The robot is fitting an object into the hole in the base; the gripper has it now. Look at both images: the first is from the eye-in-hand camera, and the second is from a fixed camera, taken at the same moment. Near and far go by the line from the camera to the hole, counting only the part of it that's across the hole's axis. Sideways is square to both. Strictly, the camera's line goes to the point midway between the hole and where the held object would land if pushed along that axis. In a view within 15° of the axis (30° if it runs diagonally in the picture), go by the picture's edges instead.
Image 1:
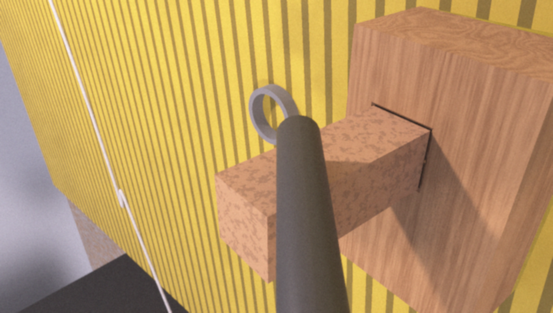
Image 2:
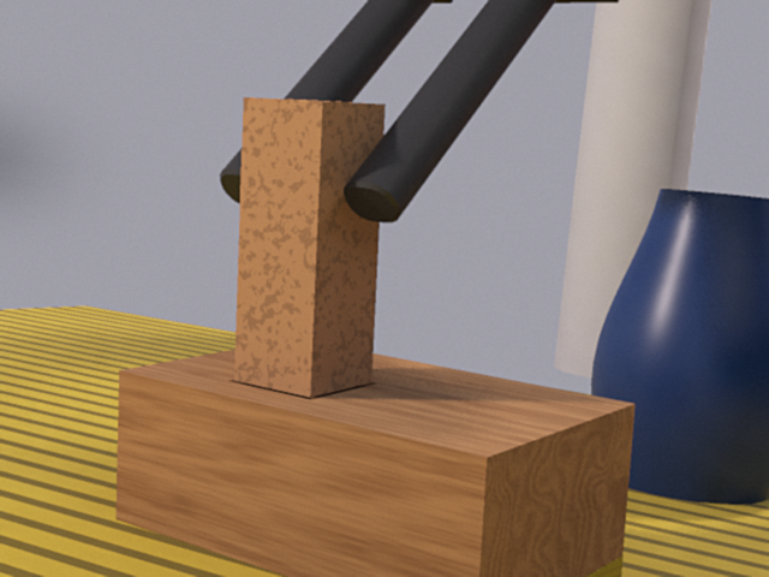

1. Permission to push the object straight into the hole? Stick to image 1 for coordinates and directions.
Yes. It's lined up and straight, so slide it straight in.
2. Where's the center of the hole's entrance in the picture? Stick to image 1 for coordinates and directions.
(395, 147)
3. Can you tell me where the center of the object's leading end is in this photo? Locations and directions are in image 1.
(395, 147)
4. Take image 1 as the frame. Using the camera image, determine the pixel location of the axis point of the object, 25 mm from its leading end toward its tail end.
(342, 175)
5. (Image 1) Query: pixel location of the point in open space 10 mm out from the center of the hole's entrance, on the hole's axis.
(375, 157)
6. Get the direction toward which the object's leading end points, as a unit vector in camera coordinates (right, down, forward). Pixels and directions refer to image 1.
[0.77, -0.34, 0.53]
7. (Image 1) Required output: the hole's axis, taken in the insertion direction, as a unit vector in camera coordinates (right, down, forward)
[0.77, -0.34, 0.53]
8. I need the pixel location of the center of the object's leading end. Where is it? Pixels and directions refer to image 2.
(303, 381)
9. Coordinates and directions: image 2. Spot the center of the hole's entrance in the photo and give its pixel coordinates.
(303, 382)
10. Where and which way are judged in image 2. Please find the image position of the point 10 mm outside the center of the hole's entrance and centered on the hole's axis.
(305, 337)
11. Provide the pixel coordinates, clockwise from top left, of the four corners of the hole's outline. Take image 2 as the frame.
(233, 381), (297, 367), (372, 383), (310, 398)
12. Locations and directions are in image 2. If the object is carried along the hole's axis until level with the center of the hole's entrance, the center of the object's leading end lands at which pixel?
(303, 382)
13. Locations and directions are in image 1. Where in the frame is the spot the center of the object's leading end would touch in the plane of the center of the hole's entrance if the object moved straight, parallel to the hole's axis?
(395, 147)
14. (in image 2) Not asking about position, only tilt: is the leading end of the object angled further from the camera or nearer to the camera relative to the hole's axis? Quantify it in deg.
0°
